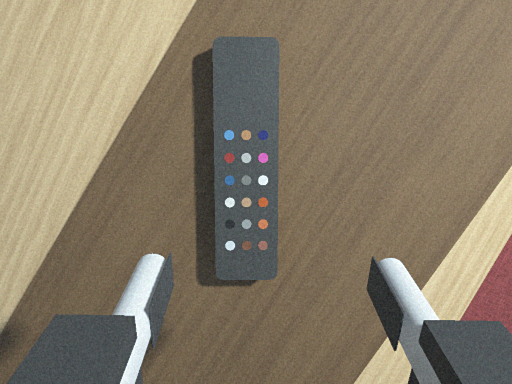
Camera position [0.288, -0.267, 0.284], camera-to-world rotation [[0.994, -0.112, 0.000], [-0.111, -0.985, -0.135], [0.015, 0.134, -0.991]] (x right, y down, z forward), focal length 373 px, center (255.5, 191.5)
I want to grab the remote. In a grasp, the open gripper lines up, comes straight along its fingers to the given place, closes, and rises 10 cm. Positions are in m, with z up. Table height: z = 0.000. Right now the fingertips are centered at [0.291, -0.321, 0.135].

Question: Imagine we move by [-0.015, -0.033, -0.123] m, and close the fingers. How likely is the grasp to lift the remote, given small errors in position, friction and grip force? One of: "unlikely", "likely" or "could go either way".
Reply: likely
